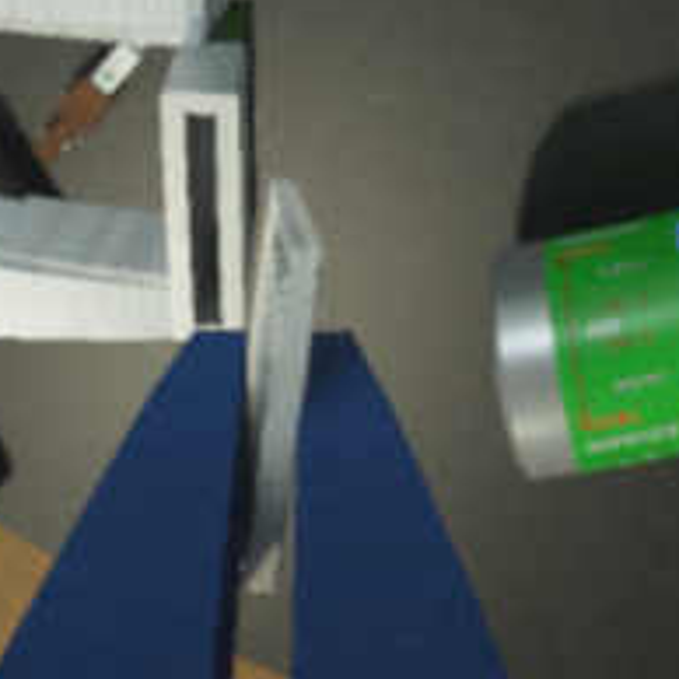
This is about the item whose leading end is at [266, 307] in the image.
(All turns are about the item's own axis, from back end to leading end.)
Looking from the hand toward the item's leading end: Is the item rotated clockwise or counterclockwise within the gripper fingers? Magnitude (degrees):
clockwise, 7 degrees
